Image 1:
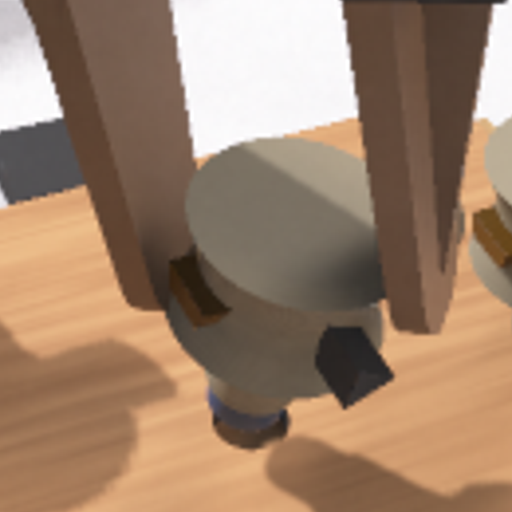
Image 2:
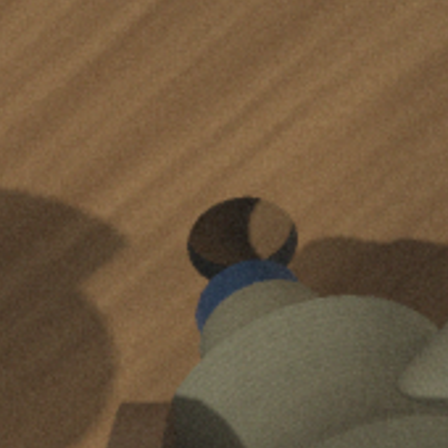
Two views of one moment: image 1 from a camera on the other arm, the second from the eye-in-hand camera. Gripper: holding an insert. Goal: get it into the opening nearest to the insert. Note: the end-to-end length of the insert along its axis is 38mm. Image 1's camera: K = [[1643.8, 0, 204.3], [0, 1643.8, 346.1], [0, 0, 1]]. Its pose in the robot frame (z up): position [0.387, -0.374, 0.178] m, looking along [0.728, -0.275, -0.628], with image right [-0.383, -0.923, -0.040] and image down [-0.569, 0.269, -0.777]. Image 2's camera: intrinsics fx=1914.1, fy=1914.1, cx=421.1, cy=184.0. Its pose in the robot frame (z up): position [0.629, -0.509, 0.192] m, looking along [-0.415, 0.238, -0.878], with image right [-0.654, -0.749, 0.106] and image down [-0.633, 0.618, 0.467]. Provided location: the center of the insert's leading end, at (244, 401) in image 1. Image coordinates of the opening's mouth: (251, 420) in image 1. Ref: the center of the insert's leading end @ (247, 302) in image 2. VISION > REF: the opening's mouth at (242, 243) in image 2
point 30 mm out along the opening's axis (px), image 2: (277, 428)
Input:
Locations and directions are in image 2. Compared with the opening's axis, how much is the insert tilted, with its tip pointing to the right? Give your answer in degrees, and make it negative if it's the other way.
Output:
-11
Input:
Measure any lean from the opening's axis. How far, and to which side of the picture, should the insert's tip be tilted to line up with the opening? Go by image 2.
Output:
11° to the right
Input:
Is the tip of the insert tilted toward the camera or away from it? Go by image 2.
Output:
toward
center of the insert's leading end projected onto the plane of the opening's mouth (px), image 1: (243, 432)
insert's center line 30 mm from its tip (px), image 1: (290, 260)
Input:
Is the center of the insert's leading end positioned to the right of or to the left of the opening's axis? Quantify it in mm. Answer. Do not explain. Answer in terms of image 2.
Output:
left, 1 mm
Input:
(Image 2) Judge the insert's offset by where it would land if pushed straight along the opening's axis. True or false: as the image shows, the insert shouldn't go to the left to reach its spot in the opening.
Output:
True
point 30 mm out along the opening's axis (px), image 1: (257, 270)
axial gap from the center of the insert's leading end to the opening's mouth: 7 mm
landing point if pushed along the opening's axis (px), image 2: (240, 264)
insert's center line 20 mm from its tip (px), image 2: (310, 425)
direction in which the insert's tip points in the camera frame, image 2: [-0.37, -0.53, 0.76]
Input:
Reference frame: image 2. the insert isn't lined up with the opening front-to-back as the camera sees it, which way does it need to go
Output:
forward, toward the camera
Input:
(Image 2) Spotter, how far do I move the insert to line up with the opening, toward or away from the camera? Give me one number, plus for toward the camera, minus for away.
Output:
+3 mm
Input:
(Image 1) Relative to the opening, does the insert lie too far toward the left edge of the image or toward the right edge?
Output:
It lies too far toward the left edge.
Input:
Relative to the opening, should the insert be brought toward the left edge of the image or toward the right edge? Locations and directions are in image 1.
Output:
It should be brought toward the right edge.
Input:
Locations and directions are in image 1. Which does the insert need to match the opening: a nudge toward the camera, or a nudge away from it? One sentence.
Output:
It needs a nudge away from the camera.
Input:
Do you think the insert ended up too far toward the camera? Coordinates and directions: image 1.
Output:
Yes
